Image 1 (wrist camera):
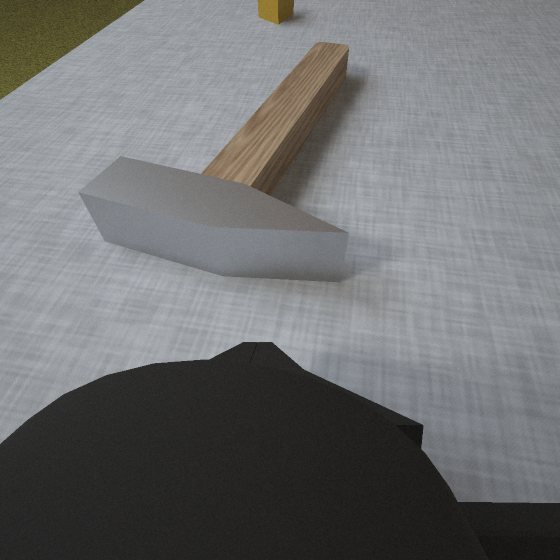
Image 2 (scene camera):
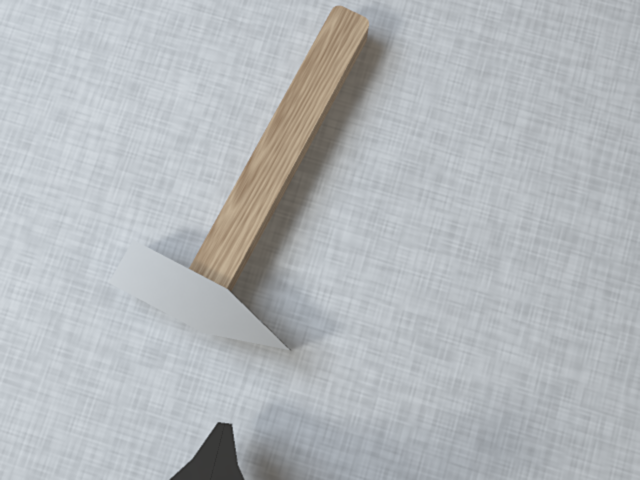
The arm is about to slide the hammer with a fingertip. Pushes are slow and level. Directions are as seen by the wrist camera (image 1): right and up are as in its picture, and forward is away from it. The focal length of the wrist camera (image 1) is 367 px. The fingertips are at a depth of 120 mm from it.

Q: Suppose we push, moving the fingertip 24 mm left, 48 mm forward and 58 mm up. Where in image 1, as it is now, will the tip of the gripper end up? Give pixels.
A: (212, 212)

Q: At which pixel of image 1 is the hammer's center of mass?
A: (209, 206)

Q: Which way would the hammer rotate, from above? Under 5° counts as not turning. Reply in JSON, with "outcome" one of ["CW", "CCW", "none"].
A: {"outcome": "none"}

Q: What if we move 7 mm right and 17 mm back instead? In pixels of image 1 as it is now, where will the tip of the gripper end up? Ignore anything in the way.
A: (281, 375)
